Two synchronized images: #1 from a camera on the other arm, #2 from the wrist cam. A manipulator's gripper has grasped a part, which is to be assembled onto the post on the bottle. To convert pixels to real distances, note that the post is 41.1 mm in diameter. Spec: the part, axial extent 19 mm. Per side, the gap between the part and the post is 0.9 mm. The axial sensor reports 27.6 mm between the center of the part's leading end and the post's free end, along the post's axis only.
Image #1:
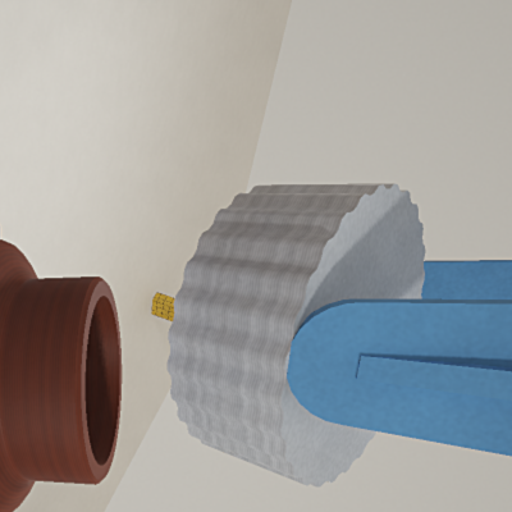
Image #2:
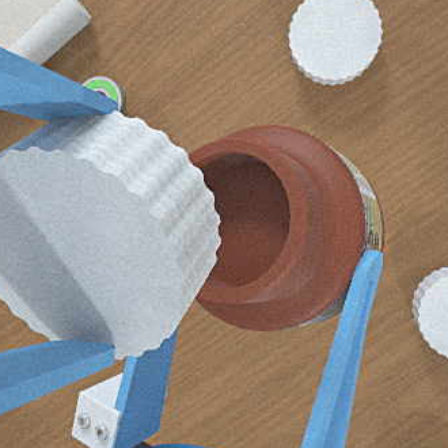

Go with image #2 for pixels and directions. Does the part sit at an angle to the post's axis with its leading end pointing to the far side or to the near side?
far side

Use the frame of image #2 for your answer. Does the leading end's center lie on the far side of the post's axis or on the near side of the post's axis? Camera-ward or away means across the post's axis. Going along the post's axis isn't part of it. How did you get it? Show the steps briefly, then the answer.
Image #2: leading end at x=117, y=213, post at x=225, y=219
Image #1: leading end at x=252, y=323, post at x=105, y=380
Let g be the gap along the axis, d the offset away from image #2's camera, and s the offset downward in image #2
s ≈ 3.4 mm
In image #2 it looks 22.5 mm out along the axis: 0.46 g + 0.89 d - 0.02 s = 22.5
In image #1 it looks 26.1 mm out along the axis: 0.98 g - 0.03 d - 0.2 s = 26.1
Solving: g = 27.7 mm, d = 11.1 mm
Answer: far side

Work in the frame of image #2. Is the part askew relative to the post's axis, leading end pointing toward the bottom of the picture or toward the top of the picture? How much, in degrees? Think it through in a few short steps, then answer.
Leading end at x=117, y=213
10 mm back along its center line: x=93, y=237
If it were straight, that would be at x=86, y=208
The difference has a component of 27.8 px toward the bottom of the picture
At about 5.05 px/mm, that's 27.8 / 5.05 = 5.5 mm
Its tail end leans asin(5.5 / 10) = 33° that way, so its leading end points toward the top of the picture
Answer: up, 33°

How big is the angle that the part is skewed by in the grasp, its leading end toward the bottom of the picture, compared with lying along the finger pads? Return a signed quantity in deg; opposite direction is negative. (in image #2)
-31

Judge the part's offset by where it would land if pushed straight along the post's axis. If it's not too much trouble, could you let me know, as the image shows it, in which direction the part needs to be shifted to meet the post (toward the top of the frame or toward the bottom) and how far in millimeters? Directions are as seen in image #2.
Toward the top of the frame, 3.4 mm
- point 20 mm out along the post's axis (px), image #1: x=208, y=382
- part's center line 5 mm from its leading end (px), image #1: x=278, y=328
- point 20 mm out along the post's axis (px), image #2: x=183, y=210
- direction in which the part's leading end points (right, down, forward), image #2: [0.36, -0.49, 0.80]
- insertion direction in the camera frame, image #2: [0.48, 0.10, 0.87]
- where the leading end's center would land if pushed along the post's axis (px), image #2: x=183, y=225
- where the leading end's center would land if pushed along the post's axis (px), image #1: x=100, y=325
